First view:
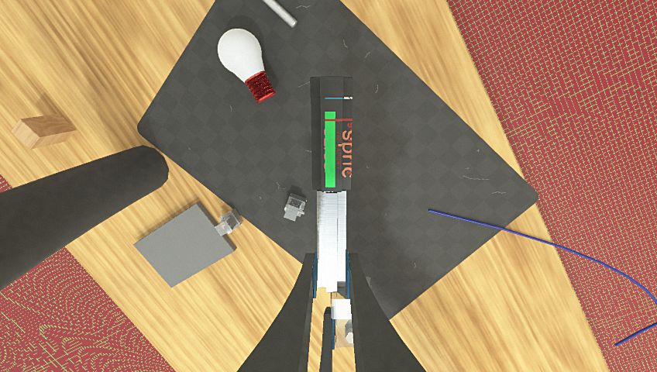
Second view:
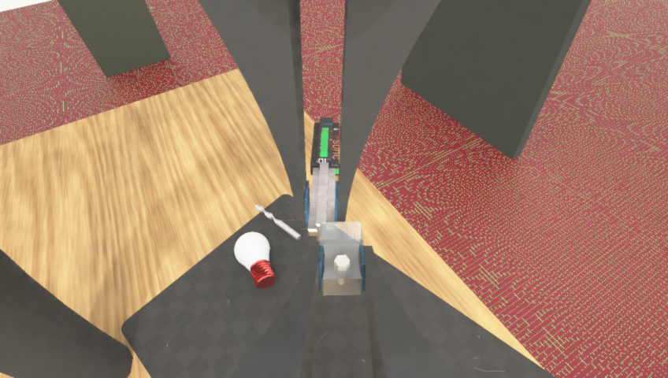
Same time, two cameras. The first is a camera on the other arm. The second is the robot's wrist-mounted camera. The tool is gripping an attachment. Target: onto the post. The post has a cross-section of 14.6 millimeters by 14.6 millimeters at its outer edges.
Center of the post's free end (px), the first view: [331, 285]
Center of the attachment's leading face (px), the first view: [351, 286]
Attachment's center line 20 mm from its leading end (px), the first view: [351, 319]
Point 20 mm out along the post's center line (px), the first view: [331, 318]
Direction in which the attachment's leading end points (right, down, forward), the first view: [-0.03, -0.97, -0.24]
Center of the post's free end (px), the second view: [321, 233]
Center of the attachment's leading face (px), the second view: [340, 234]
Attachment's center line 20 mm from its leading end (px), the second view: [341, 265]
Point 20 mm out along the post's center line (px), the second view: [319, 264]
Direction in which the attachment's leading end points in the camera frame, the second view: [-0.02, -0.68, 0.73]
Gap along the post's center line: 0.4 mm
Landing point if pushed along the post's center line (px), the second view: [340, 234]
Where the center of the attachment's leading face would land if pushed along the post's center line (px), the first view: [351, 286]
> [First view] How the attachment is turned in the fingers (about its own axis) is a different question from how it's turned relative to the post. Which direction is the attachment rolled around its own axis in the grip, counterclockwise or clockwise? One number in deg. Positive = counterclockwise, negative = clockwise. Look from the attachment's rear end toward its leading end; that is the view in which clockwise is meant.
-1
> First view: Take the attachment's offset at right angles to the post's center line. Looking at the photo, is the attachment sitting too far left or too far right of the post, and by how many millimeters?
Too far right, 10.6 mm
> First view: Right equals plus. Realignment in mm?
-10.6 mm
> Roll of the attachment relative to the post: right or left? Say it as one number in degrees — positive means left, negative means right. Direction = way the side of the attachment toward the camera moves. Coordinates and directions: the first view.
1
